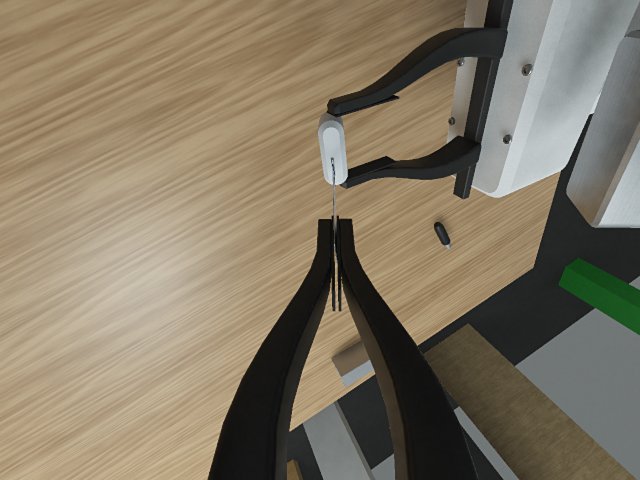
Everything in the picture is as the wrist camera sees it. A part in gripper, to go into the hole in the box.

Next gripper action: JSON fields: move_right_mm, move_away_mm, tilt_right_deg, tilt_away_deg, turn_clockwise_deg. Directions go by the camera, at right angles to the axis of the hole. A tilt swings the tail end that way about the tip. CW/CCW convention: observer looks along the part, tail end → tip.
{"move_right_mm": -0.1, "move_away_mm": 0.0, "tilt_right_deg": 0, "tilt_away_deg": 0, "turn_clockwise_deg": 0}

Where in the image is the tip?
(333, 168)

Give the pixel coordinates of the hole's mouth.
(333, 166)

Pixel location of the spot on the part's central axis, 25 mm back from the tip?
(334, 196)

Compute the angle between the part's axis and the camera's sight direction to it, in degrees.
27°

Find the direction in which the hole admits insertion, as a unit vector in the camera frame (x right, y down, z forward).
[0.03, -0.65, 0.76]

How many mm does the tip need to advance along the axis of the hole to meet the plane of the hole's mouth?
2 mm

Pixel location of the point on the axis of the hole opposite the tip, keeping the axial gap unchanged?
(333, 168)

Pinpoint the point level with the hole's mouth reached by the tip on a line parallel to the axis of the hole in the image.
(333, 166)
